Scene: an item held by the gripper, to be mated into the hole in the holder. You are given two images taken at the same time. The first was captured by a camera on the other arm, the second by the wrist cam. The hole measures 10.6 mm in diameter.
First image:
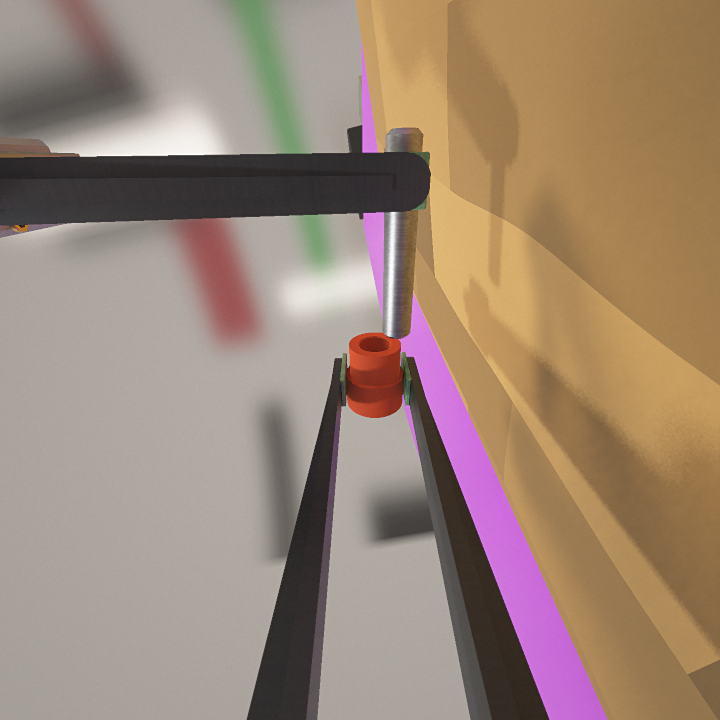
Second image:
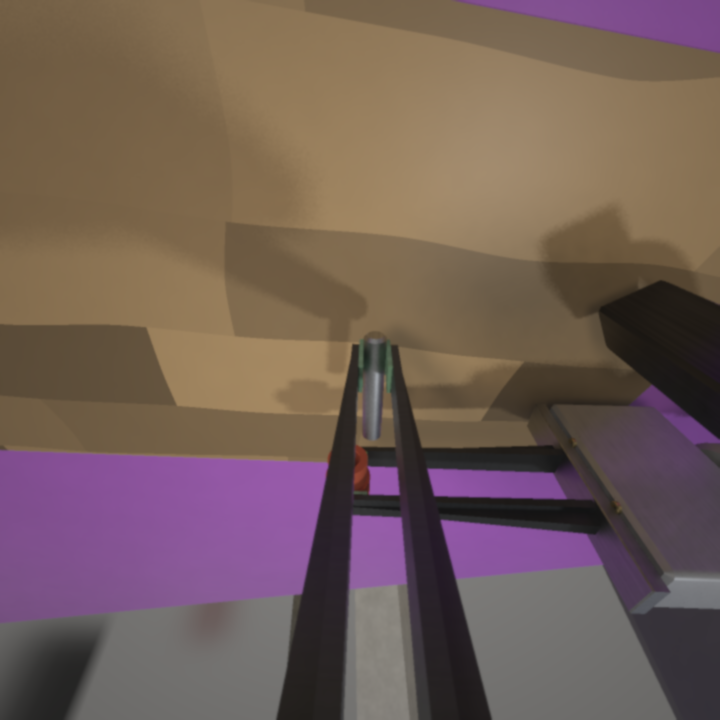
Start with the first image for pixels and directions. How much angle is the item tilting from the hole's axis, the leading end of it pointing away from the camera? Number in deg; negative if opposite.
0
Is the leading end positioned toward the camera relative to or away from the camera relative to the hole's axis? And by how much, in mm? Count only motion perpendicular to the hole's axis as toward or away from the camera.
Toward, 10 mm
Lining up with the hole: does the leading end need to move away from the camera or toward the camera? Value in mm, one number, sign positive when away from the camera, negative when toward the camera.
+10
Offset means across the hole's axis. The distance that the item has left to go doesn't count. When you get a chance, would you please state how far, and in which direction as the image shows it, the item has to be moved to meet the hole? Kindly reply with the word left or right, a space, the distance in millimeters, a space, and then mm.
left 7 mm
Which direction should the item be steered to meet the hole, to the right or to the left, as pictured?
It should be steered to the left.
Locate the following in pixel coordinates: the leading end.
(396, 334)
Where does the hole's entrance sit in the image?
(374, 343)
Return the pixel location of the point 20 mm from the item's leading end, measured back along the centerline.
(398, 266)
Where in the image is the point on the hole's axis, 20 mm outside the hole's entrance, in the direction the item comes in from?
(375, 285)
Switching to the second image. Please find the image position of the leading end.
(371, 435)
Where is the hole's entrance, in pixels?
(347, 458)
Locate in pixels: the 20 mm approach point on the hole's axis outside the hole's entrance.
(347, 425)
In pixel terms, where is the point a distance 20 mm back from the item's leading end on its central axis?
(372, 400)
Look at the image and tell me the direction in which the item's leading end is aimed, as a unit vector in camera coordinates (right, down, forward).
[-0.01, 0.83, 0.56]
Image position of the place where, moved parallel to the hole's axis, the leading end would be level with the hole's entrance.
(370, 448)
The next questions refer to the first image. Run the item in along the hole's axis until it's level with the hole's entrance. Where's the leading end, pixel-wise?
(395, 358)
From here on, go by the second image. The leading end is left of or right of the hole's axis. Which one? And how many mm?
Right, 10 mm
